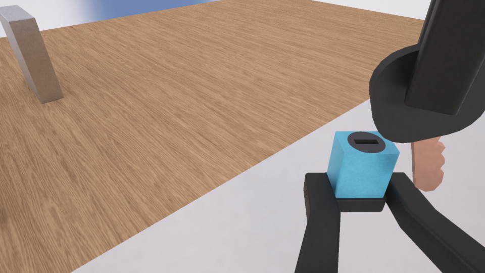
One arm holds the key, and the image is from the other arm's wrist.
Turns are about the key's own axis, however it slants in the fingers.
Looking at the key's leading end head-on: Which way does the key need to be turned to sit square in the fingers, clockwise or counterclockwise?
Counterclockwise
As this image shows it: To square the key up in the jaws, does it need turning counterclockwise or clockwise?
Clockwise
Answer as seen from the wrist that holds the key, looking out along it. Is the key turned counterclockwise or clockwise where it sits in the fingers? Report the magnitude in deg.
Counterclockwise, 22 degrees
